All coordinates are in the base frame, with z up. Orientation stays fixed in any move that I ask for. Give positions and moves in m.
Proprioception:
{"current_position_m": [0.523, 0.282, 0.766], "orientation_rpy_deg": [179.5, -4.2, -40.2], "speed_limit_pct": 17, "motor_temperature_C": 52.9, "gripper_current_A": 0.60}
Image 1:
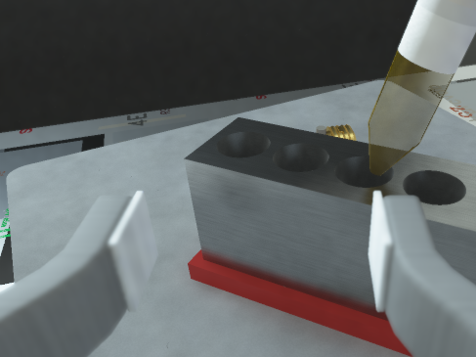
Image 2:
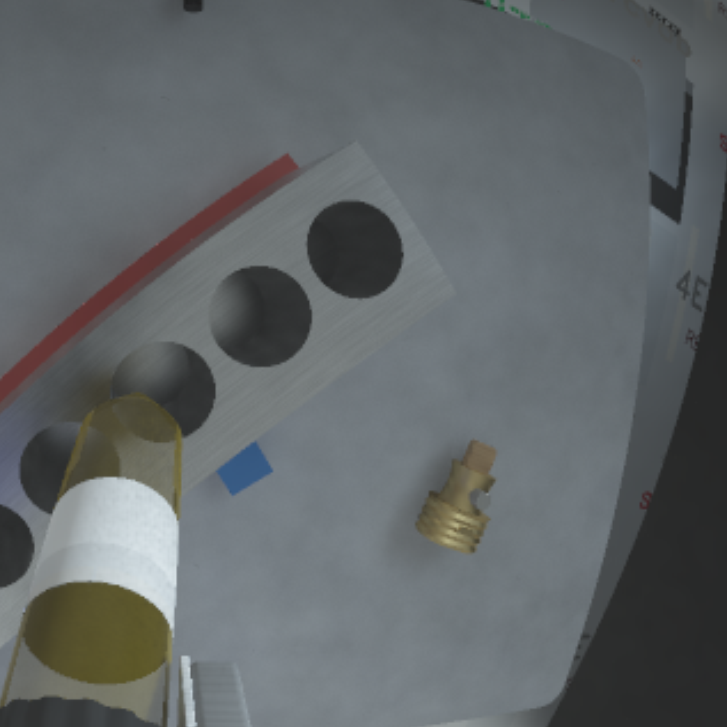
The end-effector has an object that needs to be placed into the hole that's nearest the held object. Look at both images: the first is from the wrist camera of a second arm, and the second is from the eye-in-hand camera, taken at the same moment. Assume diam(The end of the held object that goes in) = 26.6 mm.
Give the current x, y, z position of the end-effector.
[0.523, 0.282, 0.766]
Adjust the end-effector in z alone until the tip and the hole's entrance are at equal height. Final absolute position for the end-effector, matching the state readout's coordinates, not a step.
[0.523, 0.282, 0.763]
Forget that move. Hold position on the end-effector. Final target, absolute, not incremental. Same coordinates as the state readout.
[0.523, 0.282, 0.766]
